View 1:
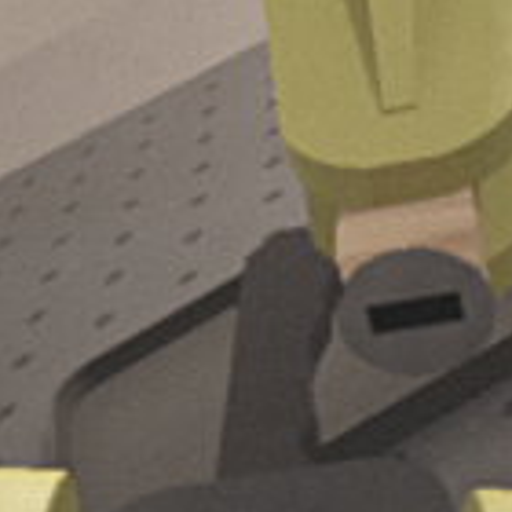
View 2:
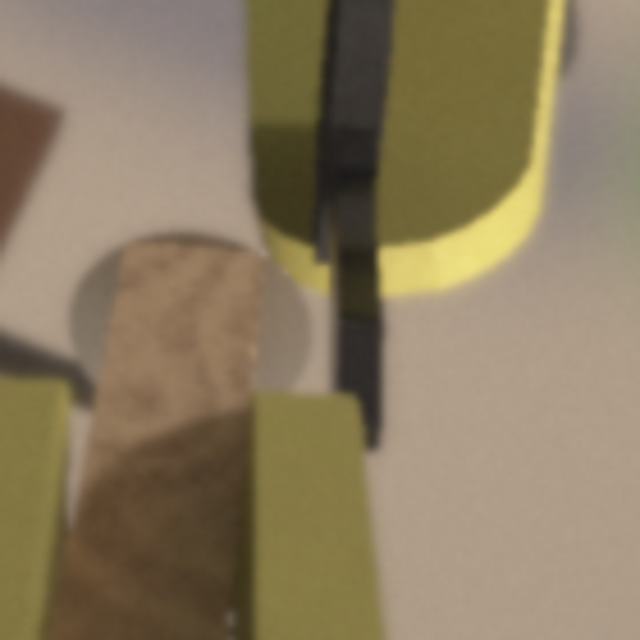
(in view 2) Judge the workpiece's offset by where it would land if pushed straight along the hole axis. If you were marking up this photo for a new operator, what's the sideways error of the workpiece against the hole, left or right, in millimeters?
Right, 9.9 mm

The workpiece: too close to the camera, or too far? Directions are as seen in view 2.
Too far
